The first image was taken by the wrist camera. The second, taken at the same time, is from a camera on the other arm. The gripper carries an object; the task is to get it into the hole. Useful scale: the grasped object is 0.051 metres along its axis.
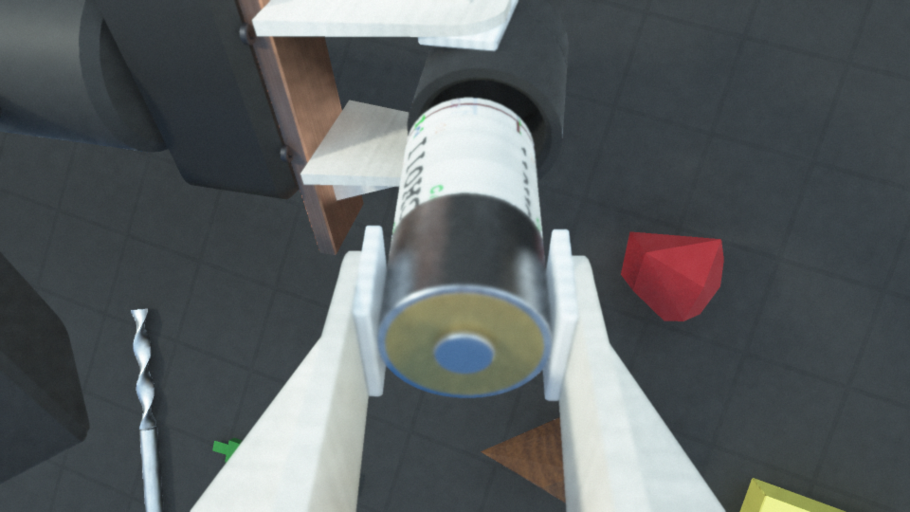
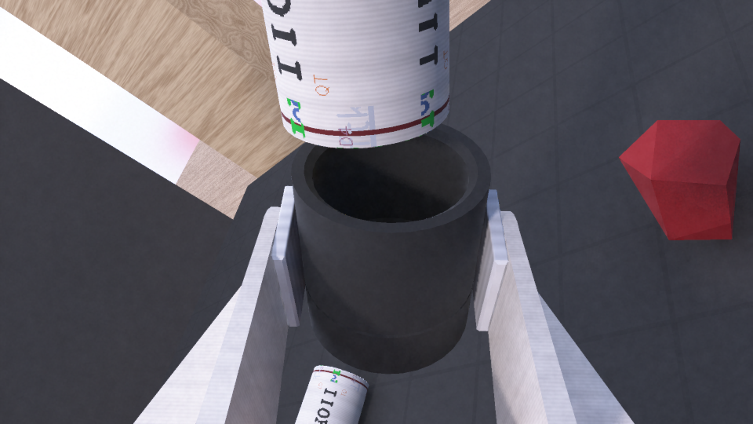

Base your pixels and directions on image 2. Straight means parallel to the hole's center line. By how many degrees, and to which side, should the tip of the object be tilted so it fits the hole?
4° to the left
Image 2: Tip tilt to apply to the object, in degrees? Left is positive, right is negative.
+4°
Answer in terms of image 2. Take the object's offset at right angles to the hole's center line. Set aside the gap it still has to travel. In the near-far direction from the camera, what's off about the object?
It's too near the camera.
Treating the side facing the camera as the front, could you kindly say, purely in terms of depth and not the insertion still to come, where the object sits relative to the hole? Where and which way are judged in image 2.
In front of it
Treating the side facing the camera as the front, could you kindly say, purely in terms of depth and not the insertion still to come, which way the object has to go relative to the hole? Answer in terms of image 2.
Toward the back
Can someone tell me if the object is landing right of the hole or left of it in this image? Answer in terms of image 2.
It's landing left of it.
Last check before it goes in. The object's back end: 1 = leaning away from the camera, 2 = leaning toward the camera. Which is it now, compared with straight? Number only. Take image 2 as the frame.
1
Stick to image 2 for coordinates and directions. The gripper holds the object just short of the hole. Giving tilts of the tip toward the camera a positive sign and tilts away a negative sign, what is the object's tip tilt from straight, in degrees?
+7°
